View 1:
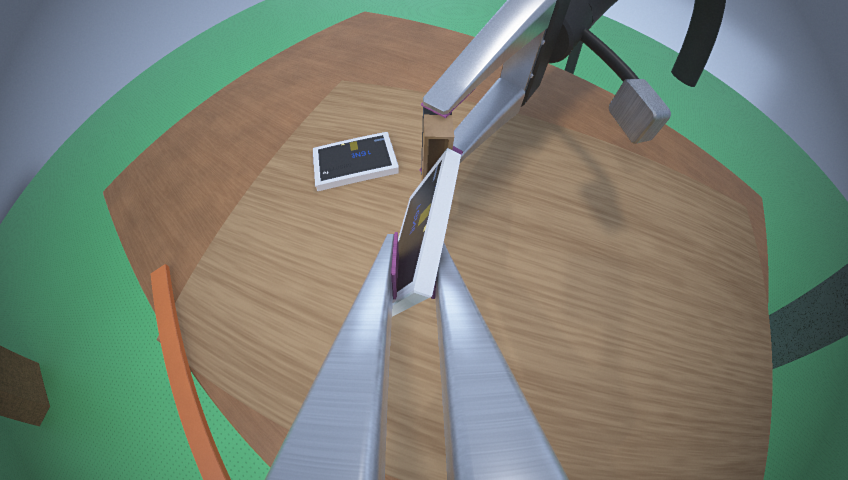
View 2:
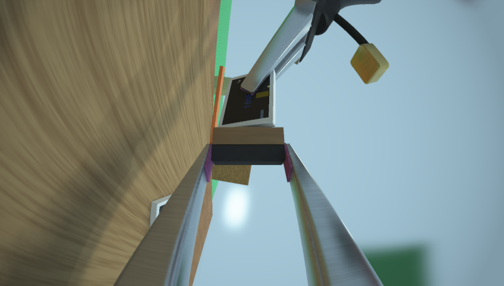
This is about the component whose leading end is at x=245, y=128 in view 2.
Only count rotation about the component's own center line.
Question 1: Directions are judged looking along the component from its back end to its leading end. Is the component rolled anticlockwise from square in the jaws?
No
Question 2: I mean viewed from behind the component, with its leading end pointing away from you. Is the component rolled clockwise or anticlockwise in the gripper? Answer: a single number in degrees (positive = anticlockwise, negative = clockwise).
-22.0
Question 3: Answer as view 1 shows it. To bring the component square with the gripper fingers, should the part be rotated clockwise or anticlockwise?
Anticlockwise
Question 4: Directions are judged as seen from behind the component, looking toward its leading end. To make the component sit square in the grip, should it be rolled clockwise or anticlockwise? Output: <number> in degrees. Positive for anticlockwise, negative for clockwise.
22.0
